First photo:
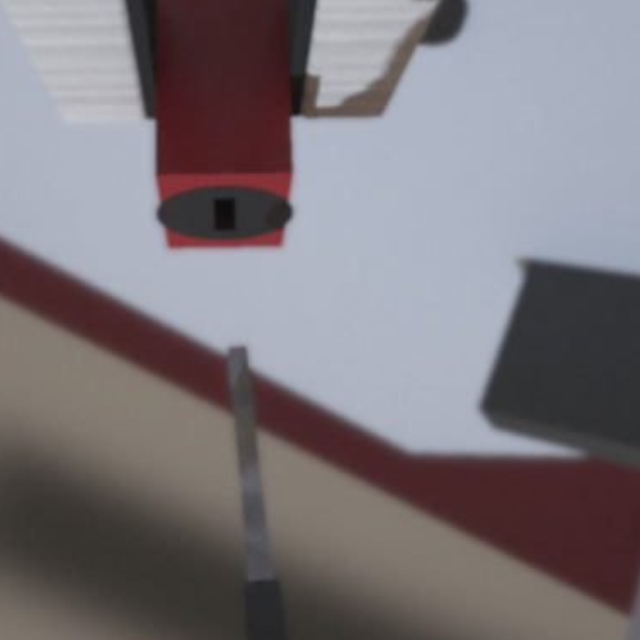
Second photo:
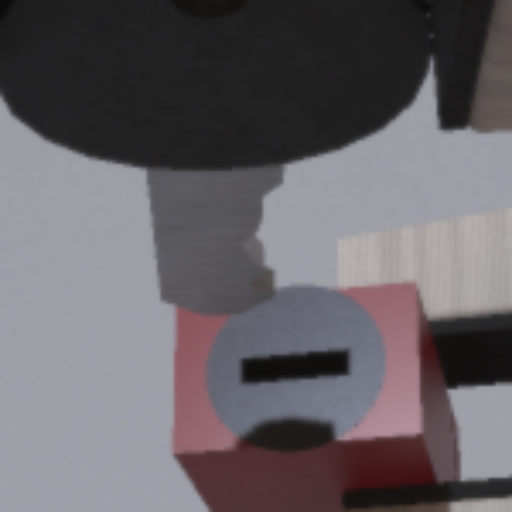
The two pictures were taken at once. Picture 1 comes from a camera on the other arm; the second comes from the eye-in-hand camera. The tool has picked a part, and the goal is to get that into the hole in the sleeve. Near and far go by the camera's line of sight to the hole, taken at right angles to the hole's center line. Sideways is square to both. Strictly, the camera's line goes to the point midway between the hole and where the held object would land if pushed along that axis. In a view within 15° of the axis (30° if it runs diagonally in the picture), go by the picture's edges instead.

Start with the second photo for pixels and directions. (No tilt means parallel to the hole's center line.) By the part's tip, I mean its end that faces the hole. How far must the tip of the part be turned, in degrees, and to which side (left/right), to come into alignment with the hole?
10 degrees, right
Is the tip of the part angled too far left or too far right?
Too far left
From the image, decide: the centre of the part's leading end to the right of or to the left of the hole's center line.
left
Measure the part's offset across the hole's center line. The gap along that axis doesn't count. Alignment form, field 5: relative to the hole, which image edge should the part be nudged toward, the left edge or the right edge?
Right edge
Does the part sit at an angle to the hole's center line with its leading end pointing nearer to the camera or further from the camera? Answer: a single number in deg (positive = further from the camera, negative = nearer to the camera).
9
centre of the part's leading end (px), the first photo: (237, 351)
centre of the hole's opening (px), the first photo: (224, 214)
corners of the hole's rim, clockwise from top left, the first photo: (212, 197), (235, 197), (235, 230), (214, 230)
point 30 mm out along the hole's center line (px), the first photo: (228, 509)
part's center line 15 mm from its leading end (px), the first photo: (251, 494)
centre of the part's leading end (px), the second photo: (221, 302)
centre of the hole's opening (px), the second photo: (295, 367)
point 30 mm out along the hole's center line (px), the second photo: (206, 170)
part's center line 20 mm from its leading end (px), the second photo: (216, 174)
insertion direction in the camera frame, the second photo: [0.20, 0.39, 0.90]
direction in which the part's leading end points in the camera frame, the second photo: [-0.01, 0.34, 0.94]
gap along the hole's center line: 14 mm
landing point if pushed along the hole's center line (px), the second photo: (261, 382)
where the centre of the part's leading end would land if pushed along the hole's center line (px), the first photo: (235, 224)
